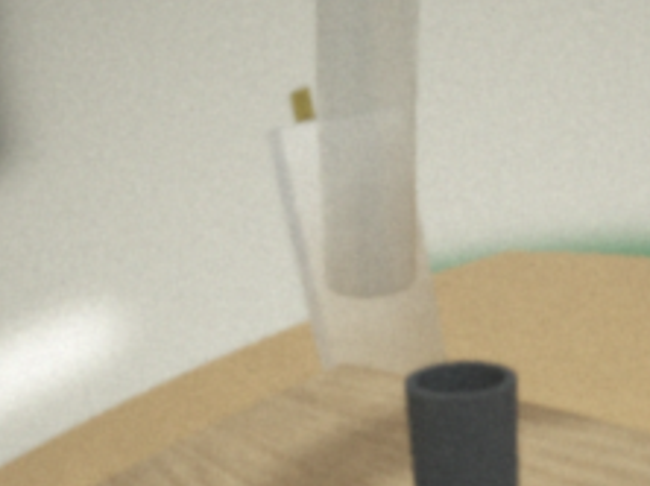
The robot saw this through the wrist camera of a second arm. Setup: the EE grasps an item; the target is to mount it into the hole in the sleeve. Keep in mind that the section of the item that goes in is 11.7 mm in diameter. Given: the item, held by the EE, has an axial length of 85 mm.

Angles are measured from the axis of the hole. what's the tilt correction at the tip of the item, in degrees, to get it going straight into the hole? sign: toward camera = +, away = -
+5.7°
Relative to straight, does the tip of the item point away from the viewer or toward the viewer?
away
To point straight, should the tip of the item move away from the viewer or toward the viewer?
toward
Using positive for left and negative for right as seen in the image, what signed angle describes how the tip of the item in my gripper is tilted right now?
3.1°
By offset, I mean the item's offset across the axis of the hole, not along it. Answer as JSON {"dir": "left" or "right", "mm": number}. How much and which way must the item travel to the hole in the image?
{"dir": "right", "mm": 11.2}
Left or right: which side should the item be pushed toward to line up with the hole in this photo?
right
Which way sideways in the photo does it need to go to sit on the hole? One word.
right
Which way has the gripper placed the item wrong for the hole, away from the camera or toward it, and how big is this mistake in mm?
Toward the camera, 6.0 mm.
